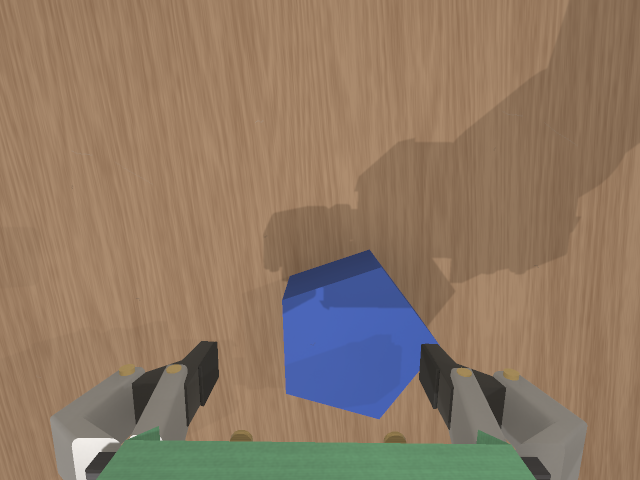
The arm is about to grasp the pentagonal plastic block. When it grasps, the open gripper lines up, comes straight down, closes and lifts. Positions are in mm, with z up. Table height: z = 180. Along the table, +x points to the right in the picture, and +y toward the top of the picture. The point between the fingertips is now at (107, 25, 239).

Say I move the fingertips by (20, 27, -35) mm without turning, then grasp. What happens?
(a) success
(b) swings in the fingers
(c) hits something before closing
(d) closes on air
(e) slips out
e

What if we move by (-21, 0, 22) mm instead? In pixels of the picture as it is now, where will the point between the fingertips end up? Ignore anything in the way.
(256, 394)

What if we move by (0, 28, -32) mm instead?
(319, 271)

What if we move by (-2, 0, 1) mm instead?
(315, 361)

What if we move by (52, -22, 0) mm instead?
(445, 410)

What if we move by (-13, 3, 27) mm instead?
(278, 397)

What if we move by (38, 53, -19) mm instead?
(409, 221)

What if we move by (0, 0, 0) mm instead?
(319, 359)
